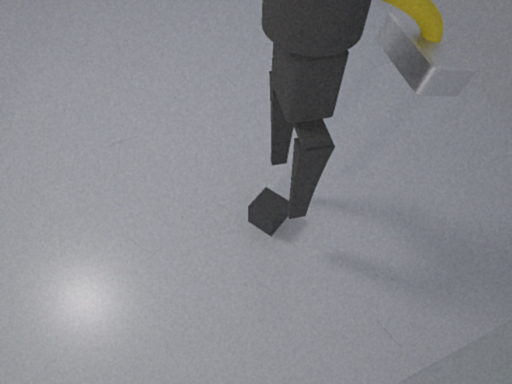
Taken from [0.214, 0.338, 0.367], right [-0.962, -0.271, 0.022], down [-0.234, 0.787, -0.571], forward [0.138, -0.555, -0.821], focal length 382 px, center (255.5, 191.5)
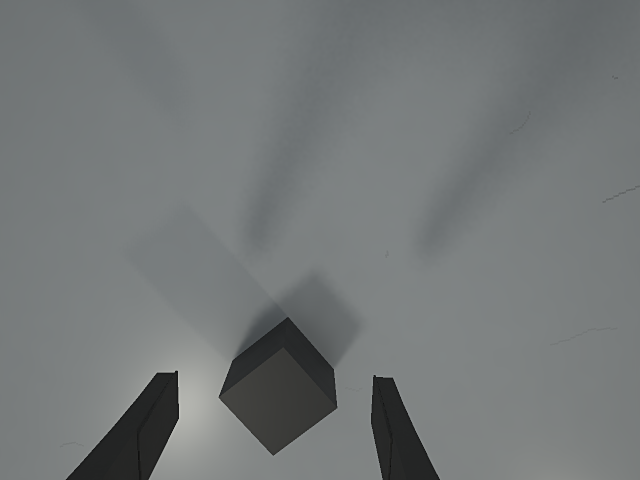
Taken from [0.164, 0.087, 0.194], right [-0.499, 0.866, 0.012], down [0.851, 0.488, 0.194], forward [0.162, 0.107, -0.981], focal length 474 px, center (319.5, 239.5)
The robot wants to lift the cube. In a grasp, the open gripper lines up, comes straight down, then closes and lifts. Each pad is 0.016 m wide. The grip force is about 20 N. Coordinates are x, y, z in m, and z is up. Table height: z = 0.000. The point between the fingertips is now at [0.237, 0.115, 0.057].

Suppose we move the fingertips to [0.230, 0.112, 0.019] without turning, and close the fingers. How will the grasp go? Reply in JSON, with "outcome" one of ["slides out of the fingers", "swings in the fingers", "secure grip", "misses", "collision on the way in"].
{"outcome": "slides out of the fingers"}

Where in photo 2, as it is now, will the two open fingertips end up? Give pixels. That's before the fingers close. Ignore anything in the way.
[207, 326] and [363, 329]
